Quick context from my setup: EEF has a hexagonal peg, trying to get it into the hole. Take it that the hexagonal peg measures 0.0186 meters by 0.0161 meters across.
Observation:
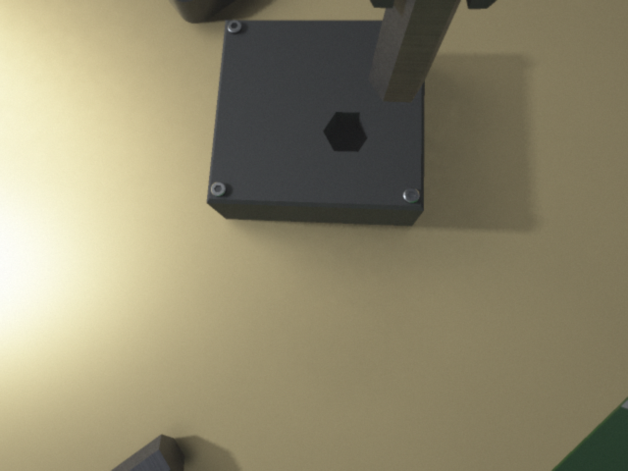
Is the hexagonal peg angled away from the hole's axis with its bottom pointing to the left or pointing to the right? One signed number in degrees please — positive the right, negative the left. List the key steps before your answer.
Bottom at (396, 80)
30 mm back along its center line: (420, 10)
If it were straight, that would be at (410, 17)
The difference has a component of 9.5 px to the right
At about 3.88 px/mm, that's 9.5 / 3.88 = 2.4 mm
Its top leans asin(2.4 / 30) = 5° that way, so its bottom points to the left
Answer: -5
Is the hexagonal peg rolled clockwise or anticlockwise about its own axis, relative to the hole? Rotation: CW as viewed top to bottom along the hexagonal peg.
Anticlockwise
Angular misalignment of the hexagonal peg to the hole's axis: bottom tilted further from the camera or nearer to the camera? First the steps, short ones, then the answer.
If it were straight, the hexagonal peg would be seen about 31° from end-on
It's seen about 37° from end-on
Its top leans 37 - 31 = 6° further from the camera, so its bottom points nearer to the camera
Answer: Nearer
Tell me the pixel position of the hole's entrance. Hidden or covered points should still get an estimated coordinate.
(347, 131)
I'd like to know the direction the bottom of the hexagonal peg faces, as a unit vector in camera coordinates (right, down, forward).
[-0.02, 0.26, 0.97]
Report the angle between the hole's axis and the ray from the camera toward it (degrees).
25
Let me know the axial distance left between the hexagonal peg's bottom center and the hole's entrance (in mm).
39.1
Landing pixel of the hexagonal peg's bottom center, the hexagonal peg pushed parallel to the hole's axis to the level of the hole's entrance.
(384, 131)
